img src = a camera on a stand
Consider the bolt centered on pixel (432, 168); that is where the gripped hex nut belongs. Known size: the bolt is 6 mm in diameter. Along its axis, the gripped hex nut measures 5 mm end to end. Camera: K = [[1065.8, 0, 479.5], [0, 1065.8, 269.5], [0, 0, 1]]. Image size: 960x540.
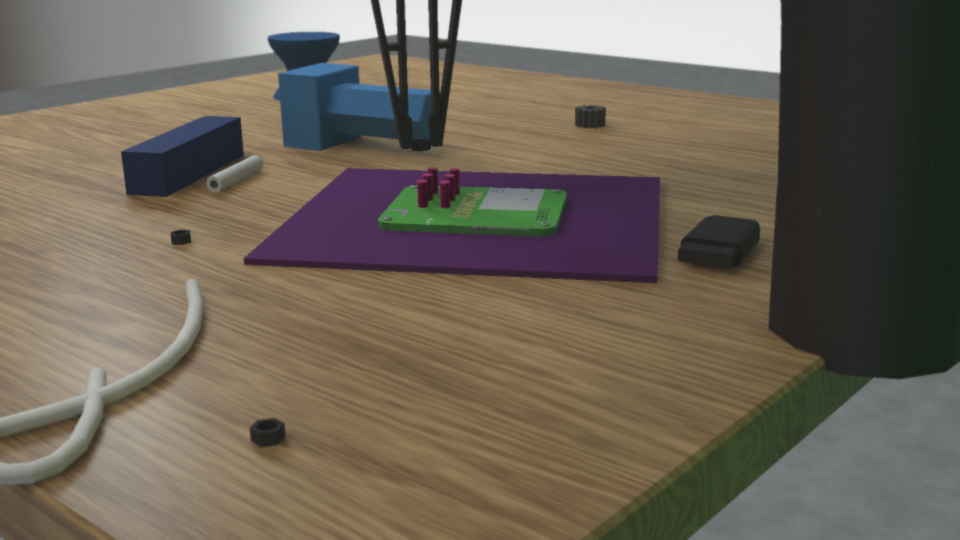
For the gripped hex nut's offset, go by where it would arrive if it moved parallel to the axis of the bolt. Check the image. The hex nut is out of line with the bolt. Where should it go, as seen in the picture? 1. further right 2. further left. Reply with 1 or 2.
1
